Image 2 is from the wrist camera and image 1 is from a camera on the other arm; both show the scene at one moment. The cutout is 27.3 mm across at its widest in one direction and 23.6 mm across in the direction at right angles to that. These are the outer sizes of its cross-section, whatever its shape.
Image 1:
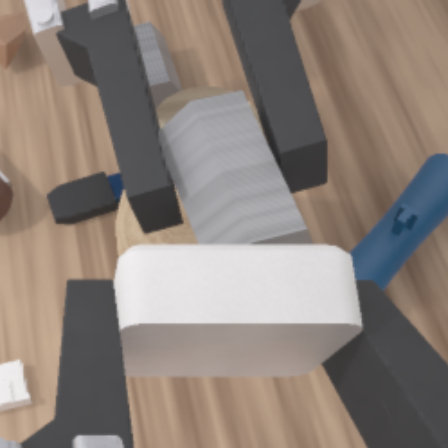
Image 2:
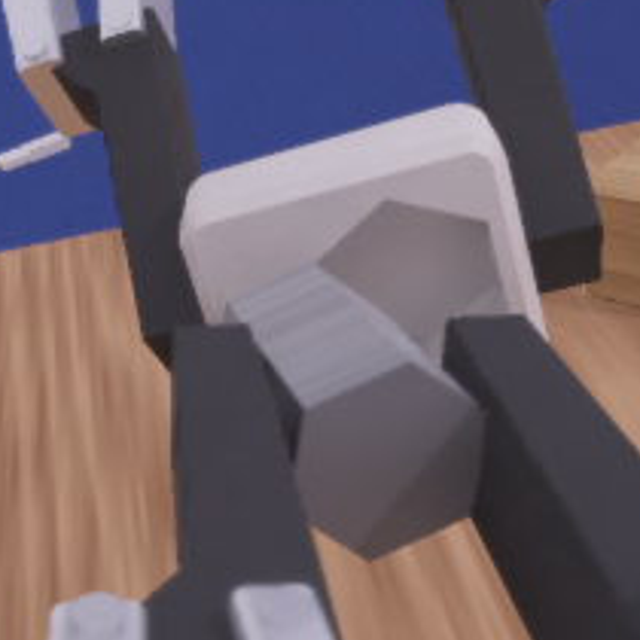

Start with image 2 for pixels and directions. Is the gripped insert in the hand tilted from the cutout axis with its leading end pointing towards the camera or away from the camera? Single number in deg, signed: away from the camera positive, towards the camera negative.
+2.0
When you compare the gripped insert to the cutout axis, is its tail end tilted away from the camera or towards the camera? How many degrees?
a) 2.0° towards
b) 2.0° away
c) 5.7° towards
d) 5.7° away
a
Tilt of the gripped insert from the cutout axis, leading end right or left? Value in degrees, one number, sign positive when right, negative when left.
-16.6
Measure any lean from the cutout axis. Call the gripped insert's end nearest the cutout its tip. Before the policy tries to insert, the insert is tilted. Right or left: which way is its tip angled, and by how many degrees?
Left, 16.6 degrees
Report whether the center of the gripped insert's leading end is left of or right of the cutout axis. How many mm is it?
left, 15.9 mm
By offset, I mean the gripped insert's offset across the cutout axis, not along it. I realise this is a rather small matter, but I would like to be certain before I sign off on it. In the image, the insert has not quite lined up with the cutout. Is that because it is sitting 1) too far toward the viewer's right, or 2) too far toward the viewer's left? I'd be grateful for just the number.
2
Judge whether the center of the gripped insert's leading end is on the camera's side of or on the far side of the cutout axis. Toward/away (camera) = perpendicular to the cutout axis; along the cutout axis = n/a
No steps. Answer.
far side
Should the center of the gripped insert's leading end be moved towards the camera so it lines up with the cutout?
yes
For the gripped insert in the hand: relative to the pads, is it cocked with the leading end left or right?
left
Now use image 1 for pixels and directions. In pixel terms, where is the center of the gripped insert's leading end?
(262, 258)
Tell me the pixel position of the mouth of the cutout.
(189, 277)
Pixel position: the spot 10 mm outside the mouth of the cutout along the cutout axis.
(186, 233)
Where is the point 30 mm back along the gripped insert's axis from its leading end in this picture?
(212, 142)
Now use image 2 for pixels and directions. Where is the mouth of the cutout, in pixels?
(409, 289)
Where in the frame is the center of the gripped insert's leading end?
(295, 347)
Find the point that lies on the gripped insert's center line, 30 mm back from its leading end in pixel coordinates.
(373, 444)
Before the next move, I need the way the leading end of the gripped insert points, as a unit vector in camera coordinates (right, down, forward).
[-0.11, -0.34, 0.93]
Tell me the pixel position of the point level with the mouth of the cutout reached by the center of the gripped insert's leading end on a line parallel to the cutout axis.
(295, 330)
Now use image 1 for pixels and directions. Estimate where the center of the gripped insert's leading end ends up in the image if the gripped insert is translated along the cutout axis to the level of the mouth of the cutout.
(265, 281)
